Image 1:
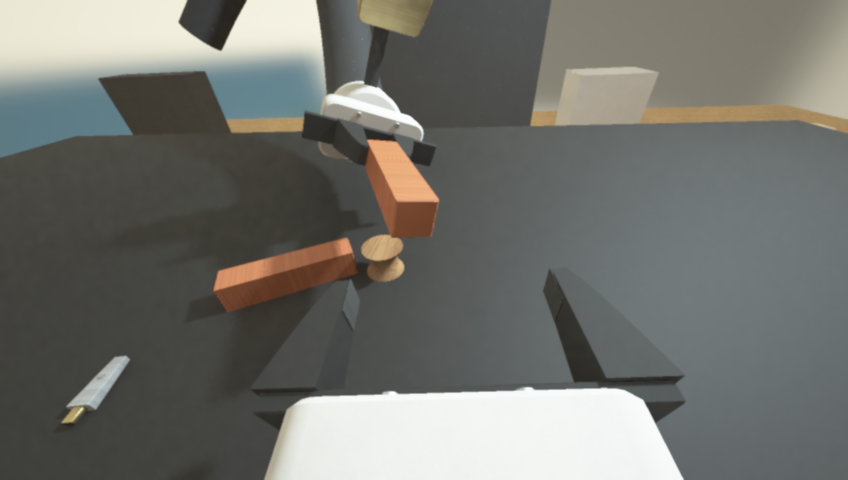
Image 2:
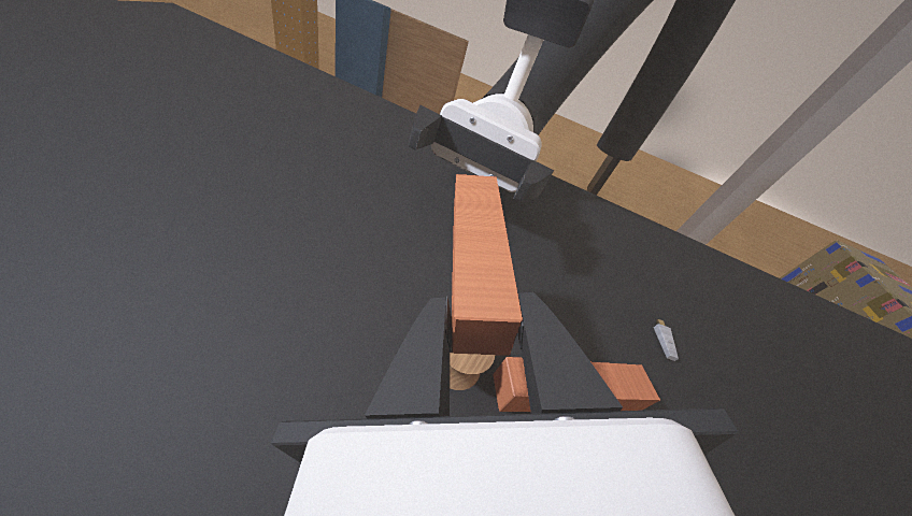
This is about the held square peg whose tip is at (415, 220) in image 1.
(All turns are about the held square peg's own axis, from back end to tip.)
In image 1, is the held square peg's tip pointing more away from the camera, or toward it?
toward

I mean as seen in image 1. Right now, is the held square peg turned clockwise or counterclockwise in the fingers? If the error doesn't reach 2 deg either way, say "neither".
counterclockwise

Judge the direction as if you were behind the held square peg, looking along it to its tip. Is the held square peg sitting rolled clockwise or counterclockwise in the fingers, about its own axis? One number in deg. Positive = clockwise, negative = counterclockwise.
9
